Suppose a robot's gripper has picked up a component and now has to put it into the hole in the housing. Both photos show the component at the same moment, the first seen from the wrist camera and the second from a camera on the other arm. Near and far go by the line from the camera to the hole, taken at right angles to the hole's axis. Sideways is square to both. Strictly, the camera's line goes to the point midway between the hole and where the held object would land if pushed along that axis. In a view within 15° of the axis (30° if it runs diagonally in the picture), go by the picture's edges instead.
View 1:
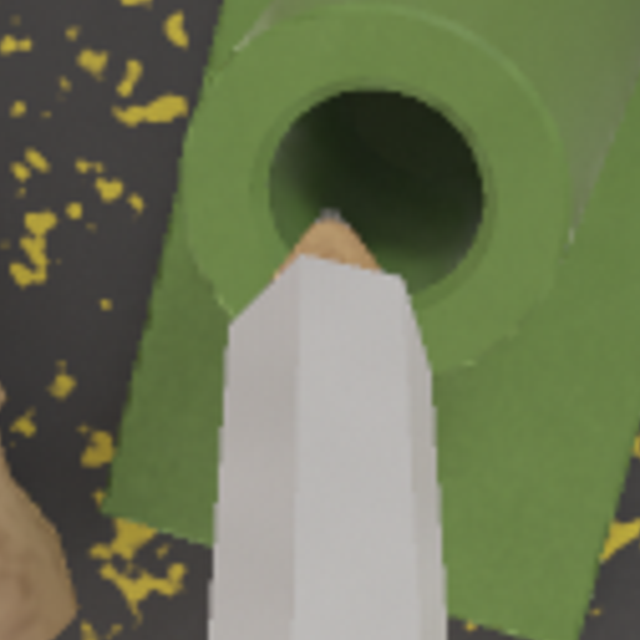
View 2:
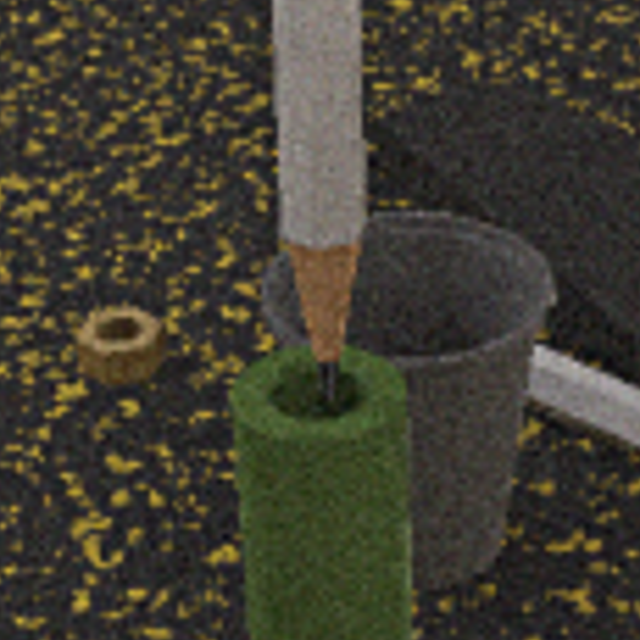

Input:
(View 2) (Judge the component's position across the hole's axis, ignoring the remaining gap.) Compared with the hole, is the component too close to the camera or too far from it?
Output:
Too close

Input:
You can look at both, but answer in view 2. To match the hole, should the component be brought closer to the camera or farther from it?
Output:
Farther

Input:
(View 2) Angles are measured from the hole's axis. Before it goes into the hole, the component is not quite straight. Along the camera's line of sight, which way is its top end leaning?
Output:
Away from the camera

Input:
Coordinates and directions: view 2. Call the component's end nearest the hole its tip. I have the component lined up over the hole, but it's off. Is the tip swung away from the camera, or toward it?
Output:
Toward the camera.
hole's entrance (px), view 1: (373, 198)
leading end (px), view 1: (330, 218)
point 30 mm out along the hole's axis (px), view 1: (266, 383)
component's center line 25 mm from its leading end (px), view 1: (330, 383)
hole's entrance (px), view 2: (318, 389)
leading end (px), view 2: (328, 397)
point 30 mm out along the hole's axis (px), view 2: (306, 161)
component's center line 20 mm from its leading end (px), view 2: (323, 235)
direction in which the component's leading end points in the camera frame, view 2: [0.02, 0.91, 0.41]
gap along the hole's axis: 0.2 mm
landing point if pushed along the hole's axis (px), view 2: (328, 399)
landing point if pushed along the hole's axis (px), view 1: (330, 217)
